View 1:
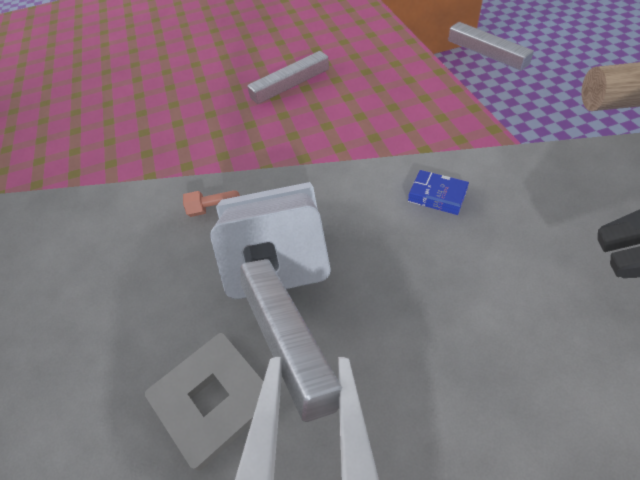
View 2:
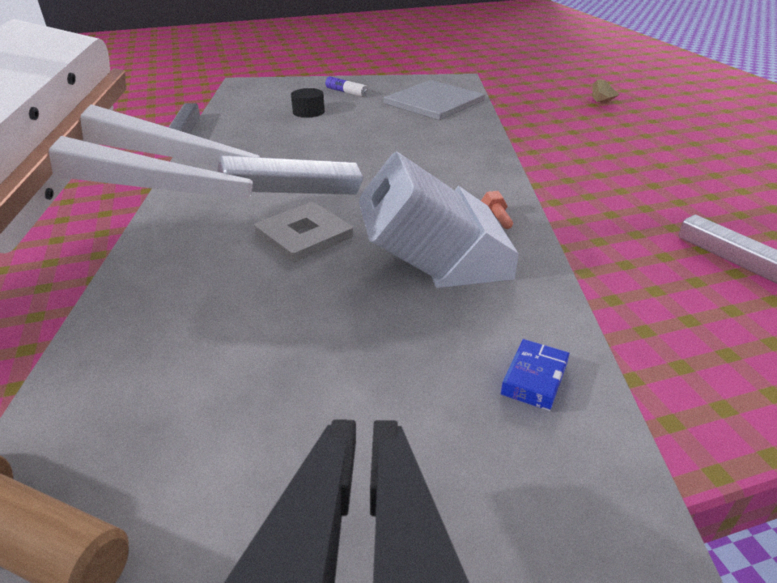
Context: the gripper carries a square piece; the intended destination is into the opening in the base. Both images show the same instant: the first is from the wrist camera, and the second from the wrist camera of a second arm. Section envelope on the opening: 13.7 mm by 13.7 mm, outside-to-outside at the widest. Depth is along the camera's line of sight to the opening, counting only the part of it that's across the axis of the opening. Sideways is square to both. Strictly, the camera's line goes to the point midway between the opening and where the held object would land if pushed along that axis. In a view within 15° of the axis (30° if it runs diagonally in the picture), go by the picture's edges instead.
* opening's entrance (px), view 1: [261, 259]
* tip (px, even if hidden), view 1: [254, 272]
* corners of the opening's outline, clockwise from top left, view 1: [241, 247], [273, 241], [280, 271], [248, 277]
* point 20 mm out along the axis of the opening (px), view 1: [259, 274]
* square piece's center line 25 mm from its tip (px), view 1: [275, 313]
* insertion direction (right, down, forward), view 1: [-0.10, -0.23, 0.97]
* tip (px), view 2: [357, 178]
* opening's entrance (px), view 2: [379, 192]
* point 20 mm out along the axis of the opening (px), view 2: [347, 172]
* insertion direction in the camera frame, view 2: [0.78, 0.40, 0.47]
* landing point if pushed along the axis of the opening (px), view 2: [377, 191]
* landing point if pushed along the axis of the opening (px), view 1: [256, 262]
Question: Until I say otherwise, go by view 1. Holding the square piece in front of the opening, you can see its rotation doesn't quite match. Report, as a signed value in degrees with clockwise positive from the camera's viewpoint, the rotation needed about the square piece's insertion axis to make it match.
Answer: -11 degrees
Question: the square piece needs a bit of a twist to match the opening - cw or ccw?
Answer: ccw
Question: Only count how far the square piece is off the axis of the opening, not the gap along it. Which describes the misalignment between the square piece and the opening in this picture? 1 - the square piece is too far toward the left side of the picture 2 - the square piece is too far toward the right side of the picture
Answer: 1
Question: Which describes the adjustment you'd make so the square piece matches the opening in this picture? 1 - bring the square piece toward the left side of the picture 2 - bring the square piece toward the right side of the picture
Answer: 2
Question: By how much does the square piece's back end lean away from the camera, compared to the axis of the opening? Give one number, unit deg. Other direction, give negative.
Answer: 17
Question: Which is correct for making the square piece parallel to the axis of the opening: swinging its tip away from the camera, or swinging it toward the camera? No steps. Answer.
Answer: away
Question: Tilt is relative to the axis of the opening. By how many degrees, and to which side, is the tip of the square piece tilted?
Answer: 22° to the left
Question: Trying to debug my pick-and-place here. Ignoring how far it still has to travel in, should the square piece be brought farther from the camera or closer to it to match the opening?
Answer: Closer
